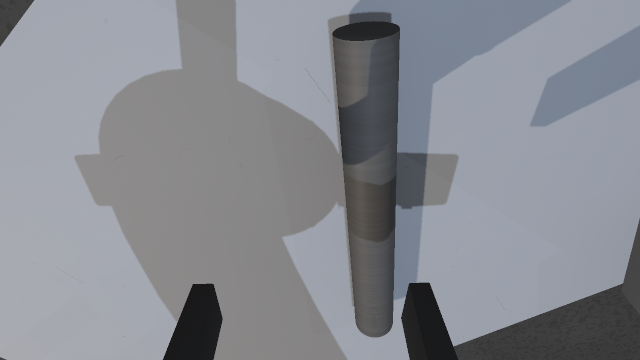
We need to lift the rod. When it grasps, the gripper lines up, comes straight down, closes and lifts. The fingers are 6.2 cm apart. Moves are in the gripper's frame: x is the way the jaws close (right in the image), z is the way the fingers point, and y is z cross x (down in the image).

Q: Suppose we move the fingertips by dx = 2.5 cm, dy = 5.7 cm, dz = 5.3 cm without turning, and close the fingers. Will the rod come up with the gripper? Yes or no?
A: Yes

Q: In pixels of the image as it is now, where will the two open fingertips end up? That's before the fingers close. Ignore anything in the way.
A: [302, 281] and [416, 280]

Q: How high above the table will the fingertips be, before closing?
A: 0.6 cm
